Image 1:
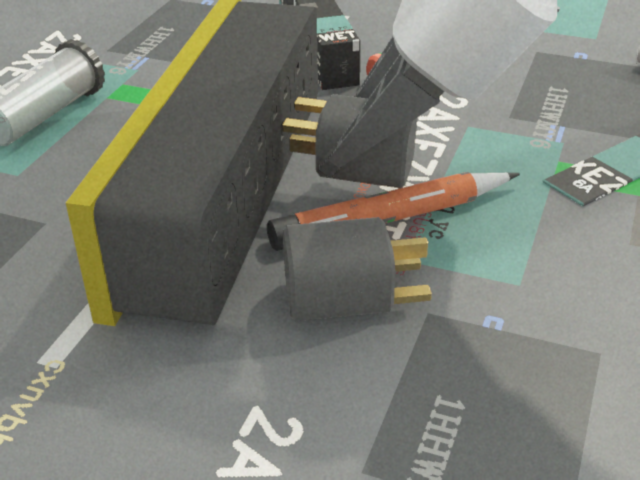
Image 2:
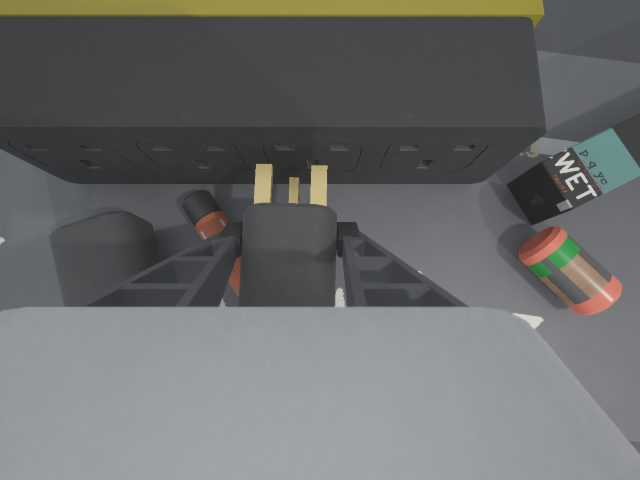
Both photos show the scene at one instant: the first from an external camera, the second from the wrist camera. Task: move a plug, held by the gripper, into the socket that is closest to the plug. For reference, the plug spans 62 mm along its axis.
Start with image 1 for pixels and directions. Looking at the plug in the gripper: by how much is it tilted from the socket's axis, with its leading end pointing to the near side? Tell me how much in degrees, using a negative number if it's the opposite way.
-1
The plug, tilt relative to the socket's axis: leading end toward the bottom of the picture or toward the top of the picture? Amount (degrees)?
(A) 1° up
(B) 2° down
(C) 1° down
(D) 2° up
D
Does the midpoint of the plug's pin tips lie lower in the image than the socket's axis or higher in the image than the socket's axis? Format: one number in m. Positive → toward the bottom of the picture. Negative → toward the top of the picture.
0.0056
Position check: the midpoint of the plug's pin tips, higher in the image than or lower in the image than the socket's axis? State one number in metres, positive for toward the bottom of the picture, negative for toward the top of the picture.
0.0056
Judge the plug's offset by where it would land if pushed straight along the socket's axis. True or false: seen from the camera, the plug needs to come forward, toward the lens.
False
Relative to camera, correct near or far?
Far
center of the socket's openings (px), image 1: (281, 118)
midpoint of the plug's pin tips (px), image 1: (290, 130)
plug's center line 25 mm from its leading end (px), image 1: (337, 136)
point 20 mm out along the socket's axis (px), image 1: (319, 122)
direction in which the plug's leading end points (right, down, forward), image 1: [-0.97, -0.16, 0.18]
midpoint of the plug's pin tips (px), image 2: (293, 173)
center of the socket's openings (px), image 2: (312, 157)
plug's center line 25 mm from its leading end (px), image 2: (291, 230)
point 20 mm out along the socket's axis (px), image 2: (312, 202)
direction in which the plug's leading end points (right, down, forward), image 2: [0.03, -0.99, 0.16]
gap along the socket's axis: 0.0066 m
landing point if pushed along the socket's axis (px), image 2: (294, 159)
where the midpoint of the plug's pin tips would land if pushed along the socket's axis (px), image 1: (277, 129)
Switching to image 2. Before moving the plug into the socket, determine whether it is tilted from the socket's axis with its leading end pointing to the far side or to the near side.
near side
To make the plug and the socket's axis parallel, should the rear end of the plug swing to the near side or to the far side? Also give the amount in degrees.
2° to the near side
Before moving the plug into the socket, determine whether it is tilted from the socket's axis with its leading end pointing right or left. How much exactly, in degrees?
1° right
